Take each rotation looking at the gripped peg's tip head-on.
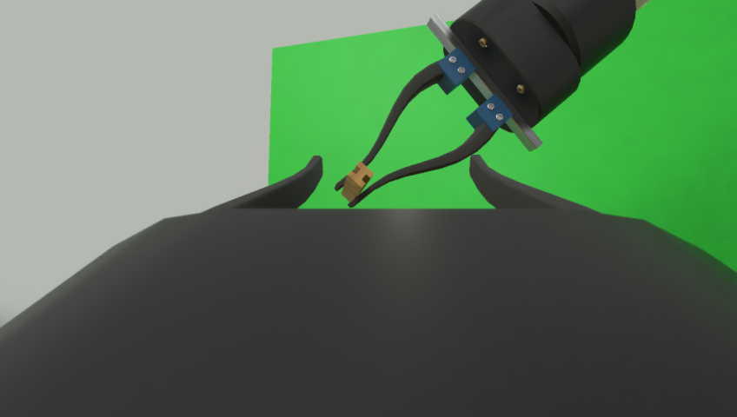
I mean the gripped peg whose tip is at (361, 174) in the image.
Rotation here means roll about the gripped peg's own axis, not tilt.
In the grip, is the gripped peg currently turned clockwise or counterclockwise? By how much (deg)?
Counterclockwise, 8 deg
